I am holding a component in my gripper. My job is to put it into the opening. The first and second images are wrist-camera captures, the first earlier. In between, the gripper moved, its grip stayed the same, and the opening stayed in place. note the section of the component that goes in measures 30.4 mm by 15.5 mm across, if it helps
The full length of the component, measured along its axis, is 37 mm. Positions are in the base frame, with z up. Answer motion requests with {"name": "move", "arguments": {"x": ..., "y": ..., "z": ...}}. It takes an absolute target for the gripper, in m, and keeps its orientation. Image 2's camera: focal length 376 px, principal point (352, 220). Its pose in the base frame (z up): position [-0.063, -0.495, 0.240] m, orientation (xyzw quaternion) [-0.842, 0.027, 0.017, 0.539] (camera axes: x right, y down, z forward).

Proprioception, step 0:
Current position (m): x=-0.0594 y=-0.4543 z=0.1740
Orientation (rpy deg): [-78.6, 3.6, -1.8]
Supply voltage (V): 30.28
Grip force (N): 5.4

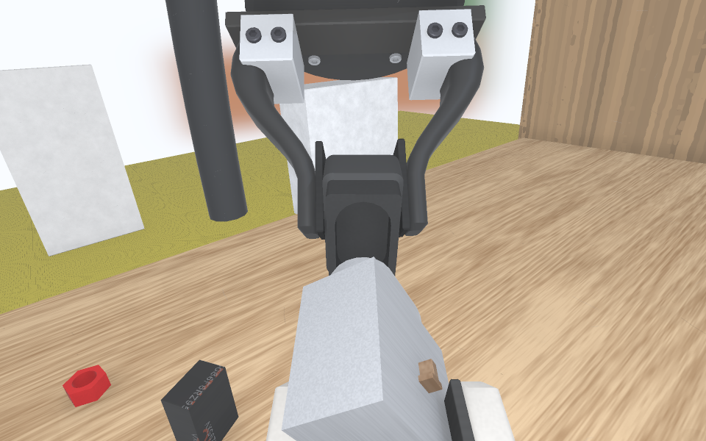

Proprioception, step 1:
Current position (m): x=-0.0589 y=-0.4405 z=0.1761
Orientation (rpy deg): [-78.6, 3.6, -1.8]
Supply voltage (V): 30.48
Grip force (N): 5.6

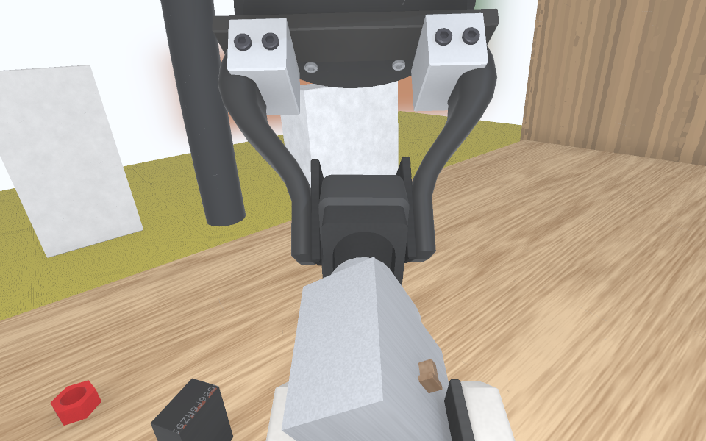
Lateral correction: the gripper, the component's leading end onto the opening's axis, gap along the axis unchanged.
{"name": "move", "arguments": {"x": -0.0619, "y": -0.4405, "z": 0.1768}}

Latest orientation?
[-78.6, 3.6, -1.8]
